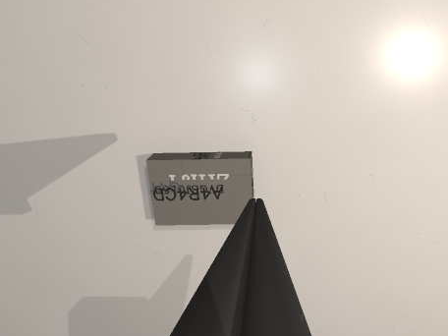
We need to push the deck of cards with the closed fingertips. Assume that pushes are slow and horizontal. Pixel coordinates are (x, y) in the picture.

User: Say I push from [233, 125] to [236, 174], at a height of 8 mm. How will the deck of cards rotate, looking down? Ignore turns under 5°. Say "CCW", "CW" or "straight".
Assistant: CW
